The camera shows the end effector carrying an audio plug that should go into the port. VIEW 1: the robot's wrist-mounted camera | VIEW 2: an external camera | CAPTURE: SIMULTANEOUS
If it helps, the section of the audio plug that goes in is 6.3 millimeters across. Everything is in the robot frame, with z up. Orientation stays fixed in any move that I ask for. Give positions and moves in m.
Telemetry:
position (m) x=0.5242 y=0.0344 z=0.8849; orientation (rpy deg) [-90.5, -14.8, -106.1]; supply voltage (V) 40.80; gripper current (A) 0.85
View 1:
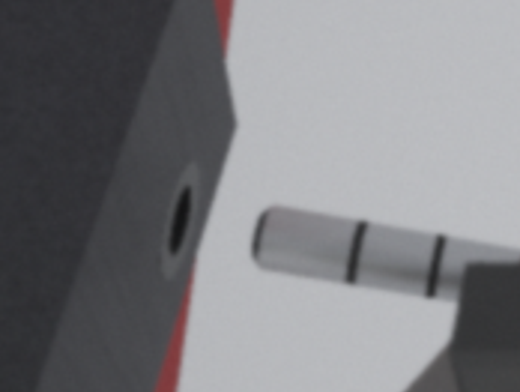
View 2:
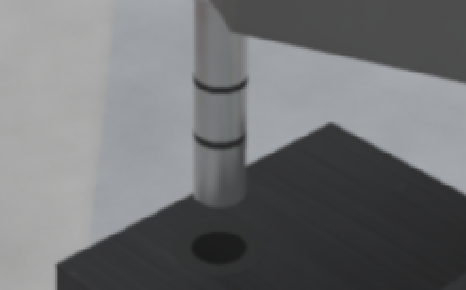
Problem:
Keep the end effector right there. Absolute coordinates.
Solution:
x=0.5242 y=0.0344 z=0.8849
